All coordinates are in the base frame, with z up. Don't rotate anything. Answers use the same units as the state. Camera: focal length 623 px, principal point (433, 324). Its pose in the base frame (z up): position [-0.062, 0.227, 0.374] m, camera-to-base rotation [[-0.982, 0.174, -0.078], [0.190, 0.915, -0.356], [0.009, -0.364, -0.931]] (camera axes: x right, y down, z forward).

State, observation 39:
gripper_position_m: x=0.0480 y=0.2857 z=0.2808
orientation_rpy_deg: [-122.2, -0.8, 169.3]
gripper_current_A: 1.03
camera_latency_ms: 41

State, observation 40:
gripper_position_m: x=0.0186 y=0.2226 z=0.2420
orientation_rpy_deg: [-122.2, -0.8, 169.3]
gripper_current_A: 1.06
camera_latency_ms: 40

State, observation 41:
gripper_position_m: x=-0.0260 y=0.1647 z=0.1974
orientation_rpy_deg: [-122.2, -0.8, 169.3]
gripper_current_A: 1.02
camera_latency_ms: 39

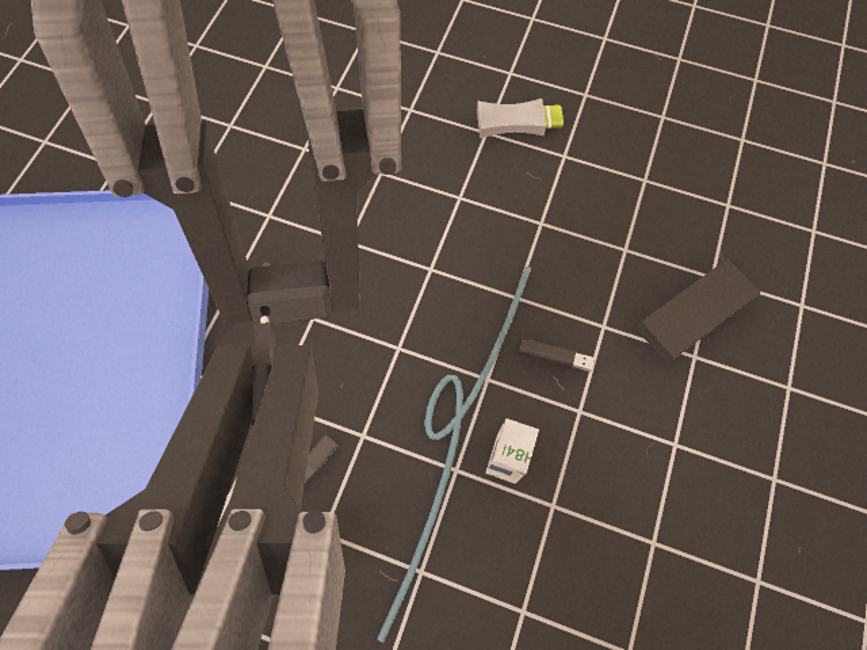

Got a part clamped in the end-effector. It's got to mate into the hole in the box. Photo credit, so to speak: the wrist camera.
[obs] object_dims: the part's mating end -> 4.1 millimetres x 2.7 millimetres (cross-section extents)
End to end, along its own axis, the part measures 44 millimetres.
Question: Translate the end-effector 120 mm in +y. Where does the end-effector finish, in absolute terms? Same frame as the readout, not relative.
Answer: x=-0.0260 y=0.2847 z=0.1974
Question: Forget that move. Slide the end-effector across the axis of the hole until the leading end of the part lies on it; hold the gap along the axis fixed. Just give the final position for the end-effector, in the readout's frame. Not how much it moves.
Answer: x=-0.0260 y=0.1647 z=0.1975
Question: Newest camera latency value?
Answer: 39 ms
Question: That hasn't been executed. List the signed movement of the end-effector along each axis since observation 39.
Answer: x=-0.0740 y=-0.1210 z=-0.0834
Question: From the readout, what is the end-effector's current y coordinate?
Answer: 0.1647 m
